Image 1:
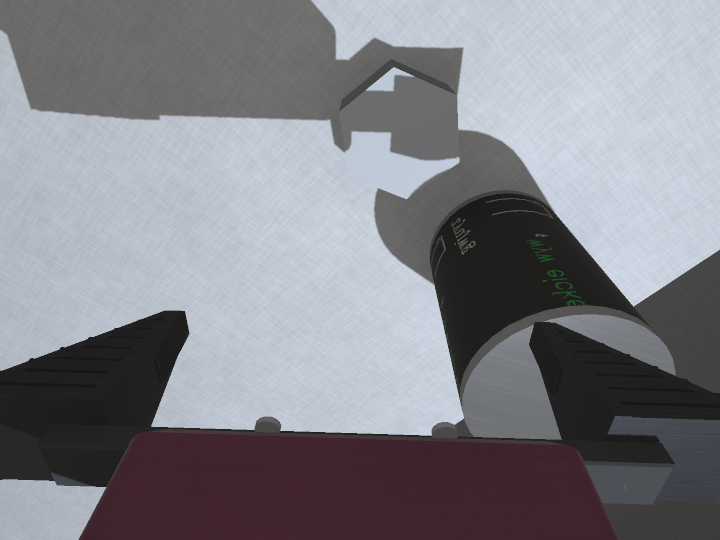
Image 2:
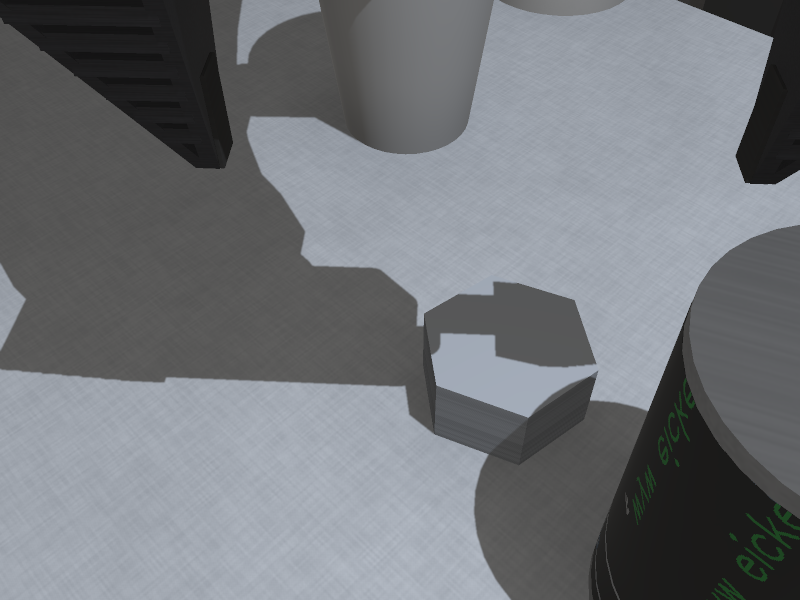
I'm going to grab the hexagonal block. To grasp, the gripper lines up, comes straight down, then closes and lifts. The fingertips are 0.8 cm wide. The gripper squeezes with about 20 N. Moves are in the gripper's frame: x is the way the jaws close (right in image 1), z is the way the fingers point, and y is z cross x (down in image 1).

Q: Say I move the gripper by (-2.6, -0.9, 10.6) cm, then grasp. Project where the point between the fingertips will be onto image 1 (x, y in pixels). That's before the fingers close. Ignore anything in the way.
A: (309, 175)

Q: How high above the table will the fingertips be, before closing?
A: 1.6 cm

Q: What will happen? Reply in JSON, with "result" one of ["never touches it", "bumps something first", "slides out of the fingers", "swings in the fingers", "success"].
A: {"result": "bumps something first"}

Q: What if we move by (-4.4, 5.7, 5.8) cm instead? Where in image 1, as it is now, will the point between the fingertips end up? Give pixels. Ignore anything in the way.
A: (263, 346)

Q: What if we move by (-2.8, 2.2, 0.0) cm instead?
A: (268, 380)

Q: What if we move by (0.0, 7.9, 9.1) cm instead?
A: (358, 341)

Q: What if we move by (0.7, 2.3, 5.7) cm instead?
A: (375, 290)

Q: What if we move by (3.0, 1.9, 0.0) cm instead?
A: (453, 379)

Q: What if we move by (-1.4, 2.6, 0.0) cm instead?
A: (315, 390)

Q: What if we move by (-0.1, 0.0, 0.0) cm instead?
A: (355, 327)

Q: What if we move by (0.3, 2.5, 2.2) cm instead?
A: (368, 344)
